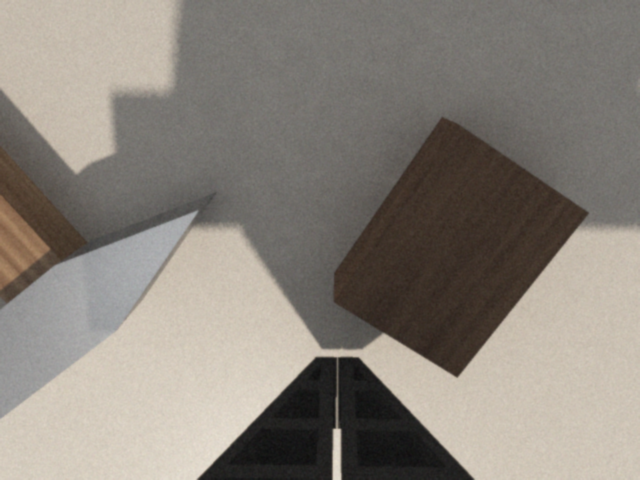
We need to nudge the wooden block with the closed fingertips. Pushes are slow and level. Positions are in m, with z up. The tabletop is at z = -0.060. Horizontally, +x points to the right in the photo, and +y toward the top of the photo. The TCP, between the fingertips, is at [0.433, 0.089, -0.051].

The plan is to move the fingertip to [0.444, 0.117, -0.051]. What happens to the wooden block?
It slides, and turns clockwise by about 10° (seen from above).

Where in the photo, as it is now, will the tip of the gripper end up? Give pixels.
[381, 271]
